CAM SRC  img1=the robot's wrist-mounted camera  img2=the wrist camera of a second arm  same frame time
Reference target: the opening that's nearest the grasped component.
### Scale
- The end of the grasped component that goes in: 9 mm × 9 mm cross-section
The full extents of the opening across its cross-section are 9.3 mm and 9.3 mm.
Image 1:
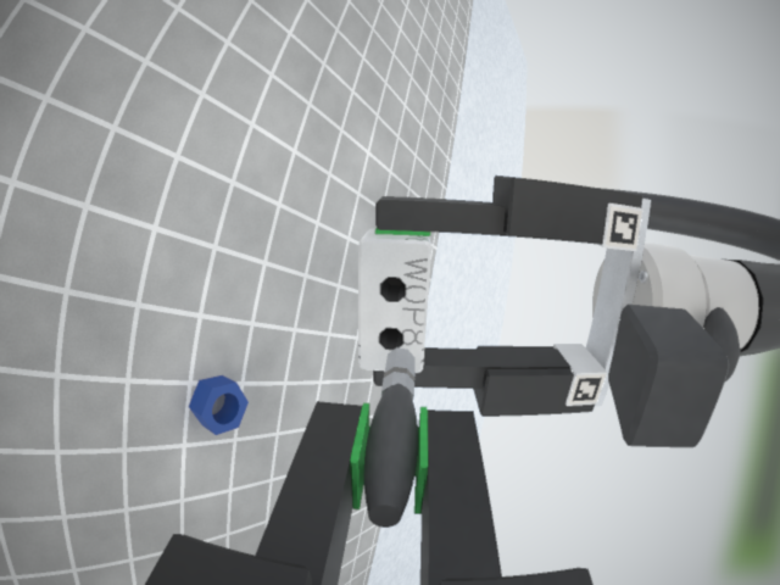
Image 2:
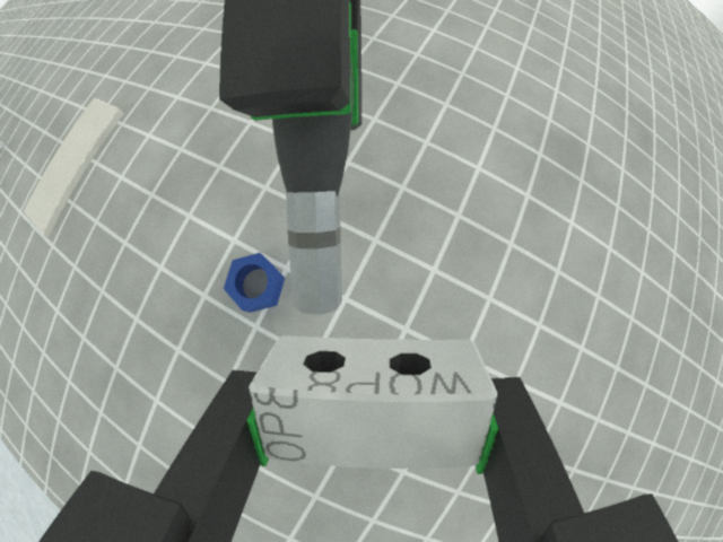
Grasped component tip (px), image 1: [400, 359]
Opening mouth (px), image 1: [391, 339]
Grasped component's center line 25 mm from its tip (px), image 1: [396, 405]
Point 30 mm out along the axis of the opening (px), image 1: [384, 384]
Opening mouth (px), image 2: [324, 361]
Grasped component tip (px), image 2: [317, 305]
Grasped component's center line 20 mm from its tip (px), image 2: [313, 201]
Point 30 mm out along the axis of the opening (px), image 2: [317, 226]
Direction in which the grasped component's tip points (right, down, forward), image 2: [0.01, 0.96, 0.29]
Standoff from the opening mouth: 15.3 mm
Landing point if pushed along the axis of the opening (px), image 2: [322, 371]
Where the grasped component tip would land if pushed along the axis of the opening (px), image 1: [402, 339]

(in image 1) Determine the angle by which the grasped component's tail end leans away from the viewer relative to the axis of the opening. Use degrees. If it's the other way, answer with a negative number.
0

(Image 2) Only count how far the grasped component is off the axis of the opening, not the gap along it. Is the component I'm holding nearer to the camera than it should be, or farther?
It's nearer than it should be.

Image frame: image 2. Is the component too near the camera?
Yes
